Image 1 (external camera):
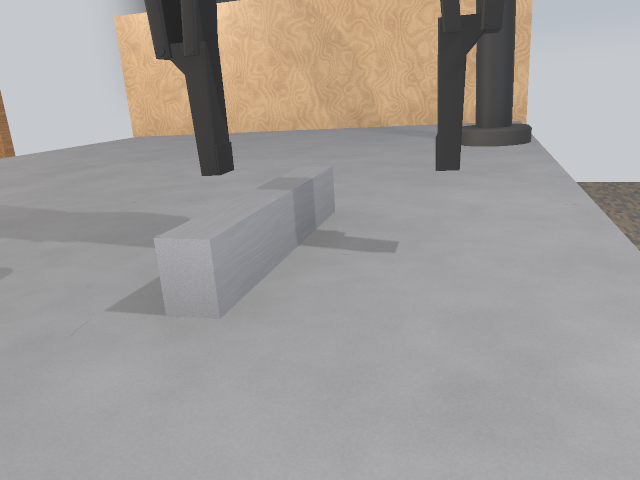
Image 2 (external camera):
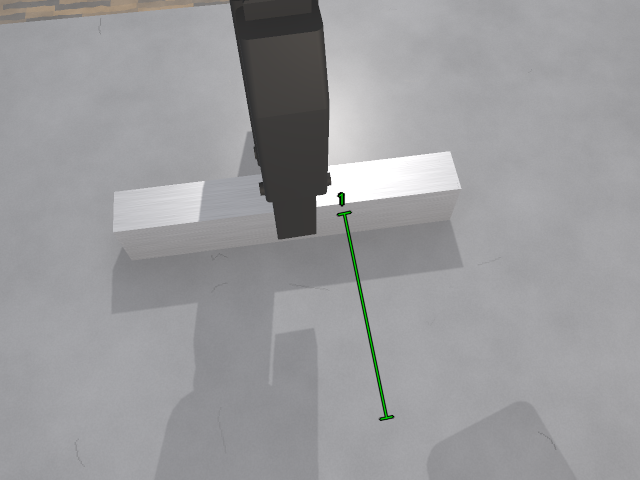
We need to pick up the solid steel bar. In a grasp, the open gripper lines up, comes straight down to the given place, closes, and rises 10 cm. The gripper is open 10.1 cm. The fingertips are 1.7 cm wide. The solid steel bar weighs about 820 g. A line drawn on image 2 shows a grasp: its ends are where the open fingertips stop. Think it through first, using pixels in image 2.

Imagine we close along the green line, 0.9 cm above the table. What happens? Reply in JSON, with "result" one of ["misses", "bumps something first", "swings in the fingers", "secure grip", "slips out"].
Open fingertips: (344, 213) and (386, 417)
Way in: a finger hits the solid steel bar at (327, 194).
Answer: {"result": "bumps something first"}
